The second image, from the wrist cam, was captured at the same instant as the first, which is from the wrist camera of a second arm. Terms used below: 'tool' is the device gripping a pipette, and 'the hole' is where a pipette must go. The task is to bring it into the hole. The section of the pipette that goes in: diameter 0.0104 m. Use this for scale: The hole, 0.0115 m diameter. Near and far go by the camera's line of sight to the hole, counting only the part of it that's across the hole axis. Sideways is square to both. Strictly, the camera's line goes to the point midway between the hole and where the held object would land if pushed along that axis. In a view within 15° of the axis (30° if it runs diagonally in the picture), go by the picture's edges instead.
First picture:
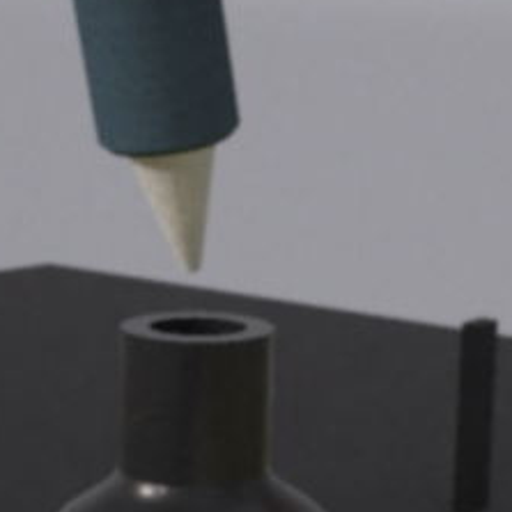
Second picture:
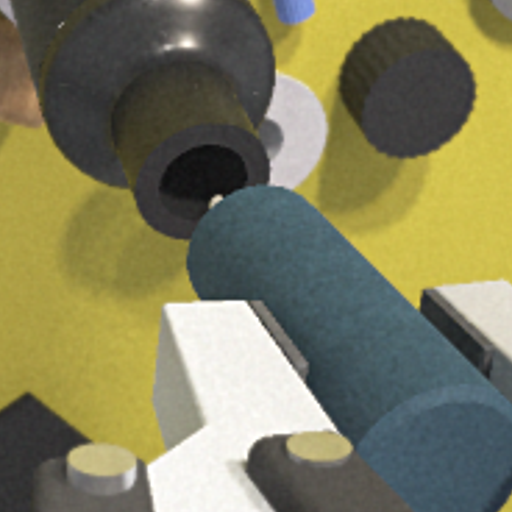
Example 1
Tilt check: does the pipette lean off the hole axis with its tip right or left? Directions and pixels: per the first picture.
Right

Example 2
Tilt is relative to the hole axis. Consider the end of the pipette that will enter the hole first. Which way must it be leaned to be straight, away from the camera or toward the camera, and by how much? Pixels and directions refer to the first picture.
Toward the camera, 10°

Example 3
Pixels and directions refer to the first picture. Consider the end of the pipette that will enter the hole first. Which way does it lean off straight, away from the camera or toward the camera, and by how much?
Away from the camera, 10°

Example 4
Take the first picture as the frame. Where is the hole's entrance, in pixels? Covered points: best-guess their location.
(198, 326)

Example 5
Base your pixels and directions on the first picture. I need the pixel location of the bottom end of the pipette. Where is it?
(192, 269)

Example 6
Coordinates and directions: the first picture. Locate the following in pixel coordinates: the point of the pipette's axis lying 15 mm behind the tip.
(172, 146)

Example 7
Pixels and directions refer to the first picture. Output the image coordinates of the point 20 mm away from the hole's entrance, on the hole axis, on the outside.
(202, 157)

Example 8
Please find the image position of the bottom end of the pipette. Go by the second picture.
(217, 204)

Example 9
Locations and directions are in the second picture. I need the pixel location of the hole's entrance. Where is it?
(203, 183)

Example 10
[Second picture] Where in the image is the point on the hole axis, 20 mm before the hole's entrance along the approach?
(244, 274)

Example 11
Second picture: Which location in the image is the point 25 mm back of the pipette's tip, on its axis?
(278, 279)

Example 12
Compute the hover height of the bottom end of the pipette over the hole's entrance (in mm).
6.9

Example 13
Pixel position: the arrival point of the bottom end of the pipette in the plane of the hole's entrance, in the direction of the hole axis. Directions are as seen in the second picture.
(204, 175)

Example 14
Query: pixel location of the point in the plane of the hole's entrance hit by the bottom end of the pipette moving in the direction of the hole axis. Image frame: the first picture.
(190, 327)

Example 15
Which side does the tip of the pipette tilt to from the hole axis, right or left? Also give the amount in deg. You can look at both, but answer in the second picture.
6° left

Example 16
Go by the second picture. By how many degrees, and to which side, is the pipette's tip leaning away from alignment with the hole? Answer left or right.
6 degrees, left
